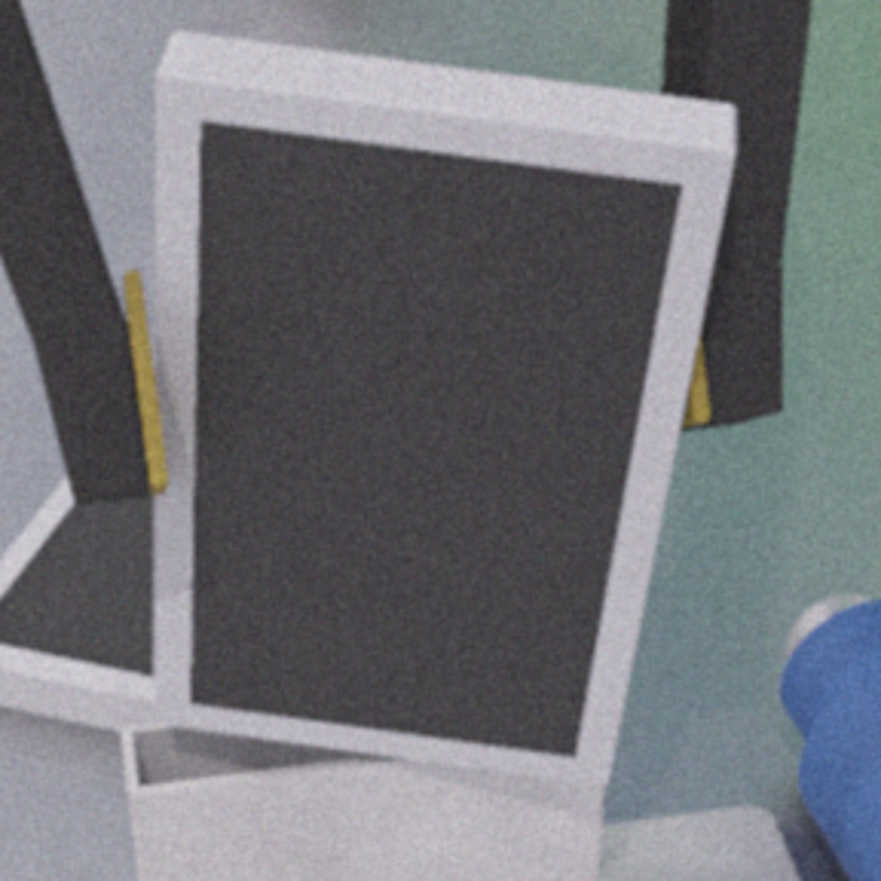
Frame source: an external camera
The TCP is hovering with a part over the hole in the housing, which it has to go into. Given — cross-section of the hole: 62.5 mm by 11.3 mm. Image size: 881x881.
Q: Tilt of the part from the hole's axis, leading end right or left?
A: left
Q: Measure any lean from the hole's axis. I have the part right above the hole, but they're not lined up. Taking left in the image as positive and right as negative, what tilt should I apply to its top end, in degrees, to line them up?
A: 6°
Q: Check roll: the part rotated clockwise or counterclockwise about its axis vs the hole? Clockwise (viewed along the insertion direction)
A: clockwise
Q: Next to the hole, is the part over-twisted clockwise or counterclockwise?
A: clockwise
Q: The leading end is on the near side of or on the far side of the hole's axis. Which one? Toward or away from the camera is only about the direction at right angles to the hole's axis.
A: near side
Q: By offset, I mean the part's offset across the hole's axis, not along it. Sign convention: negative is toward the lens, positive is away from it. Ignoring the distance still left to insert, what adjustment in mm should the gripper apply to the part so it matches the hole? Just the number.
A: 4.7
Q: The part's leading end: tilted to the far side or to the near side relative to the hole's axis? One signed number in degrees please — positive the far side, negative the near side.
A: 4
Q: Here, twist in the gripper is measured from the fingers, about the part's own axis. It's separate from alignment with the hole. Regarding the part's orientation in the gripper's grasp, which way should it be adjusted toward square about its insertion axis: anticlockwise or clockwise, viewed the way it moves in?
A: Anticlockwise
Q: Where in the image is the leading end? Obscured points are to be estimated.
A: (384, 733)
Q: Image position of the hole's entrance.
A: (363, 729)
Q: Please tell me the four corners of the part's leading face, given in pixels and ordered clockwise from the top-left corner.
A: (171, 681), (605, 742), (602, 785), (159, 723)
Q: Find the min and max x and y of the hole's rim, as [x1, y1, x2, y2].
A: [131, 675, 595, 787]
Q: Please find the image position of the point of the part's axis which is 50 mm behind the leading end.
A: (414, 437)
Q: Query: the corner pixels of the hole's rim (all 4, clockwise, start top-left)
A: (131, 732), (577, 675), (595, 727), (138, 787)
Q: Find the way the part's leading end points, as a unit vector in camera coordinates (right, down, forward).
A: [-0.08, 0.72, 0.69]
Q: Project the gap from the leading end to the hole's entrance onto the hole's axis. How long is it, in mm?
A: 3.4 mm
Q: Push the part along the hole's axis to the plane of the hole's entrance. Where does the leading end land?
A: (384, 752)
